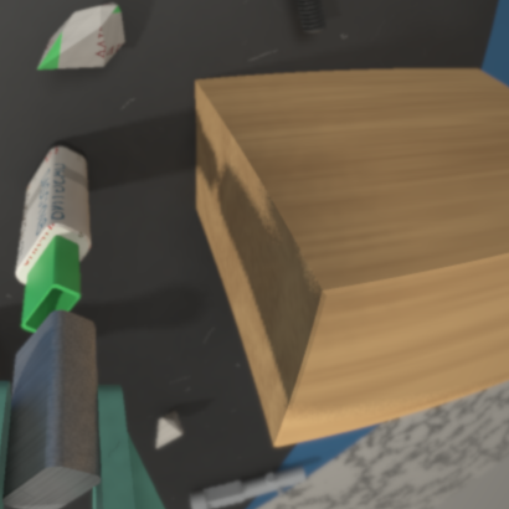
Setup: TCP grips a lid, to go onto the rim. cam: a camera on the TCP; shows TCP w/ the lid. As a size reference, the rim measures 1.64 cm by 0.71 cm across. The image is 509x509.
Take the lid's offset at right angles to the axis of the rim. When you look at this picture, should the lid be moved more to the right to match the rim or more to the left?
left
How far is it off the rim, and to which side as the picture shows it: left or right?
1 mm to the right
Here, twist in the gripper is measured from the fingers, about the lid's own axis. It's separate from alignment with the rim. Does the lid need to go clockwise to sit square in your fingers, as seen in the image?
No
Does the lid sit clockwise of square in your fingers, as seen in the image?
Yes
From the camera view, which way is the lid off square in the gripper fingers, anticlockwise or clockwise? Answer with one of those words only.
clockwise
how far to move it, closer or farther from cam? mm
farther, 2 mm
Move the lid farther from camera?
Yes
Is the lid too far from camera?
No
